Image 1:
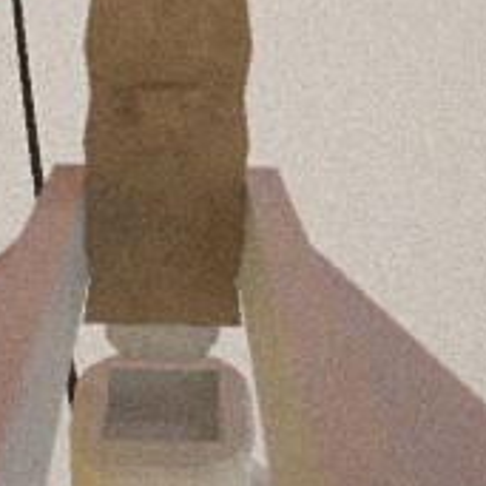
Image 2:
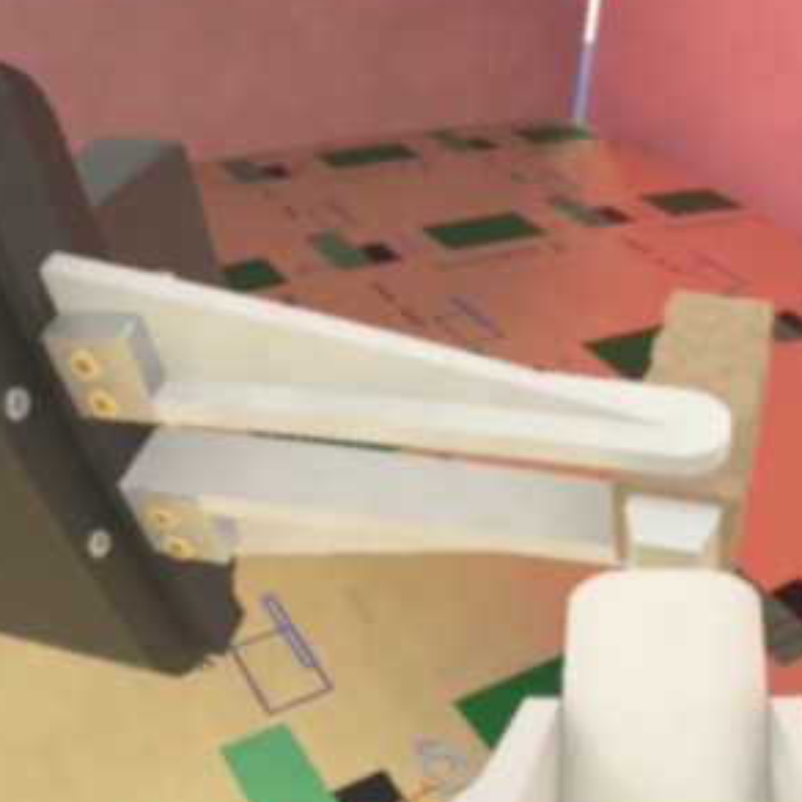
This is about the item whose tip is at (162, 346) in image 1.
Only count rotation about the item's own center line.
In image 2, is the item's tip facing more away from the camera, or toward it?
toward
